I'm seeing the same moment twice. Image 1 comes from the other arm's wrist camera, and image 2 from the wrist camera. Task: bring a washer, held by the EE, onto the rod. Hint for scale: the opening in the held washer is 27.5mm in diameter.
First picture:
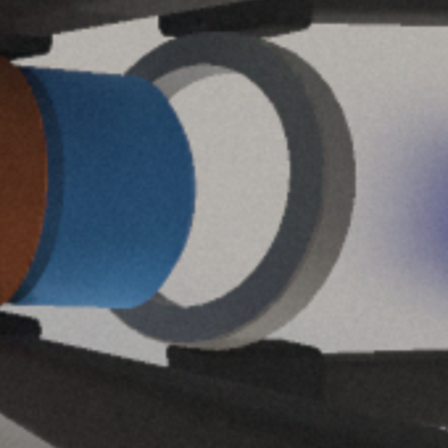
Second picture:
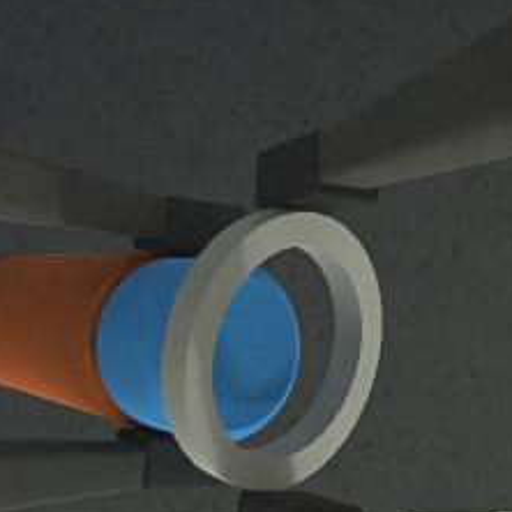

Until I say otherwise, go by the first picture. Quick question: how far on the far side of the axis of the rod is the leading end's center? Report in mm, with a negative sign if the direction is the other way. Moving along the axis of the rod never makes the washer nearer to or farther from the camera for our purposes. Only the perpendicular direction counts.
0.9

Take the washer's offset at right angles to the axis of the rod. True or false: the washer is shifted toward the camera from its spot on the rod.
False

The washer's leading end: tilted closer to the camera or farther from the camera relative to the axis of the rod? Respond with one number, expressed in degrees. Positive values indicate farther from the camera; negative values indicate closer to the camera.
-13

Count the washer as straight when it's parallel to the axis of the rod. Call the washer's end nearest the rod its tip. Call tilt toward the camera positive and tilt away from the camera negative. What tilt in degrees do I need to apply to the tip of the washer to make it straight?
-13°

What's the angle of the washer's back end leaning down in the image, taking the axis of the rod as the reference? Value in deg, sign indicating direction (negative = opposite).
7
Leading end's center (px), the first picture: (184, 183)
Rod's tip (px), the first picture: (136, 192)
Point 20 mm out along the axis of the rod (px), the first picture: (289, 201)
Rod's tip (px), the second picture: (231, 351)
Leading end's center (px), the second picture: (265, 346)
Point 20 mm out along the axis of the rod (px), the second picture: (322, 365)
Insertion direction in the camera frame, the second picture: [-0.45, -0.03, 0.89]
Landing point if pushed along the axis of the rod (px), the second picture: (237, 342)
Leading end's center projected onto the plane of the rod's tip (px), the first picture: (132, 180)

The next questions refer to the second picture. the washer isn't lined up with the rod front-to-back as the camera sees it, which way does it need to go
forward, toward the camera

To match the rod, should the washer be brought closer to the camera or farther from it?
Closer

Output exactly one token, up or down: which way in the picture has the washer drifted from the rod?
up

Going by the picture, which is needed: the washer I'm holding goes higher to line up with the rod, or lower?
lower
